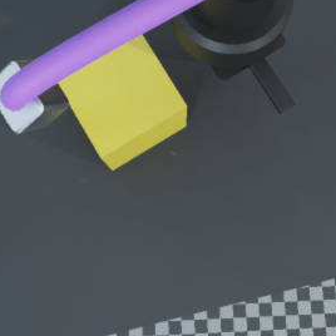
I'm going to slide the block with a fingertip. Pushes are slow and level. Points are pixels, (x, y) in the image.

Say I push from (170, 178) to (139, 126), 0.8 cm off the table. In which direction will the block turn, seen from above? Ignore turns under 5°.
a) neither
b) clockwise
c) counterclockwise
a
